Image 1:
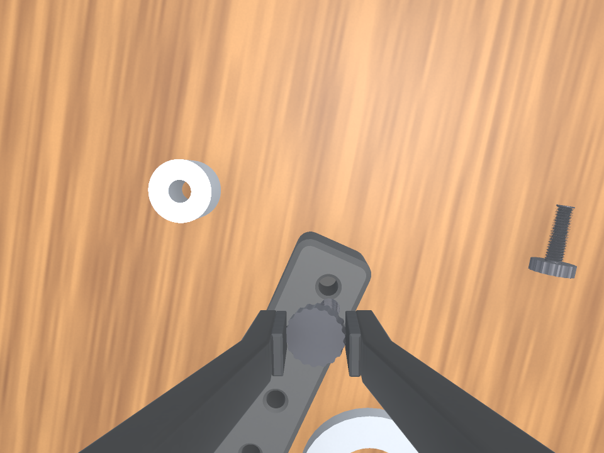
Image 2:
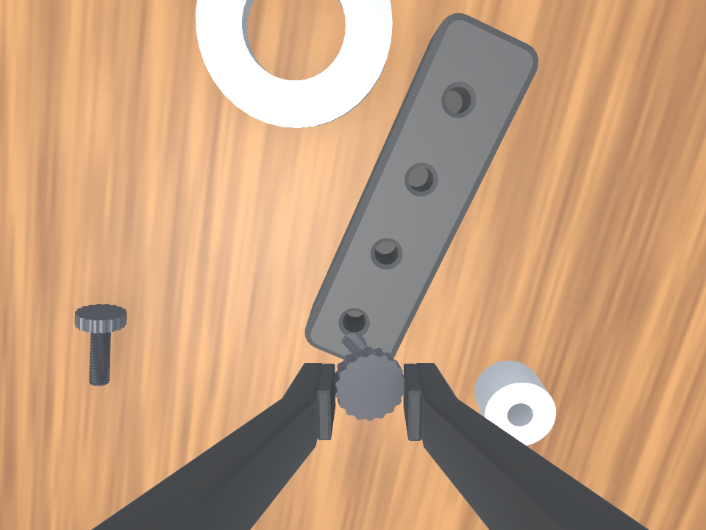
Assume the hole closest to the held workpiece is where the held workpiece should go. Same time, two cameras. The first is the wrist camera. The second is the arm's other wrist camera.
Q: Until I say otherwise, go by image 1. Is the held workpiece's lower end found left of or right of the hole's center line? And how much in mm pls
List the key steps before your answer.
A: Tip at (329, 308), hole at (328, 287)
Gap along the axis ≈ 18.1 mm
Pushed straight in, it lands at (328, 291)
Its miss has a component of 0.4 px left
Scale that way ≈ 3.1 px/mm
Offset = 0.4 / 3.1 = 0.1 mm
So: 0.1 mm left

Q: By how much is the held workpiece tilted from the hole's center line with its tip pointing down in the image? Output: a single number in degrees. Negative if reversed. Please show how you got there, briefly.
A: Tip at (329, 308)
20 mm back along its center line: (317, 332)
If it were straight, that would be at (332, 332)
The difference has a component of 0.4 px down in the image
At about 4.01 px/mm, that's 0.4 / 4.01 = 0.1 mm
Its tail end leans asin(0.1 / 20) = 0° that way
So: 0

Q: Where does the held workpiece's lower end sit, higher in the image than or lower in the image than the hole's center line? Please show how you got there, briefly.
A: Tip at (329, 308), hole at (328, 287)
Gap along the axis ≈ 18.1 mm
Pushed straight in, it lands at (328, 291)
Its miss has a component of 4.5 px down in the image
Scale that way ≈ 3.02 px/mm
Offset = 4.5 / 3.02 = 1.5 mm
So: lower
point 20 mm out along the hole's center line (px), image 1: (330, 304)
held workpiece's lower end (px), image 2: (352, 343)
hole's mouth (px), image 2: (354, 323)
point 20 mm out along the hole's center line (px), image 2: (352, 352)
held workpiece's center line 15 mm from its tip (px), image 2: (363, 369)
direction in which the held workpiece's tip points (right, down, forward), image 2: [-0.15, -0.24, 0.96]
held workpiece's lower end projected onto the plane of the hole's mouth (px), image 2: (354, 317)

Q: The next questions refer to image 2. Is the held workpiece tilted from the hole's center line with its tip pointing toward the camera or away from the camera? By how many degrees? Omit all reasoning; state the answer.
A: 1° away
